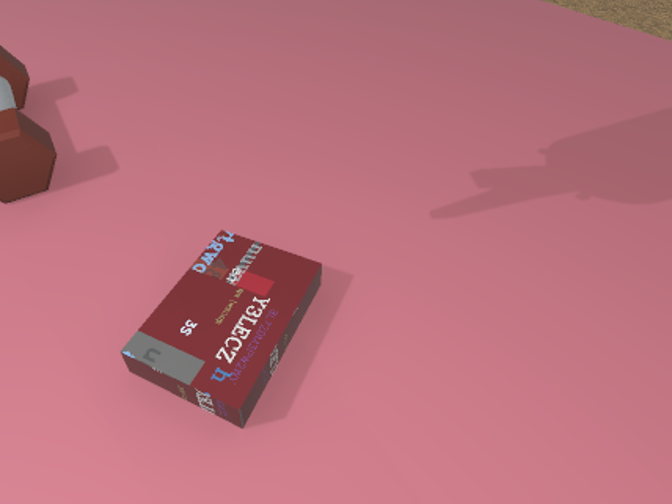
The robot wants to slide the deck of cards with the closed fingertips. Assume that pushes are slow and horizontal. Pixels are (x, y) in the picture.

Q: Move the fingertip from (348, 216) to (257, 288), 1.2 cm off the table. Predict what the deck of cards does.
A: It slides along with almost no turn.
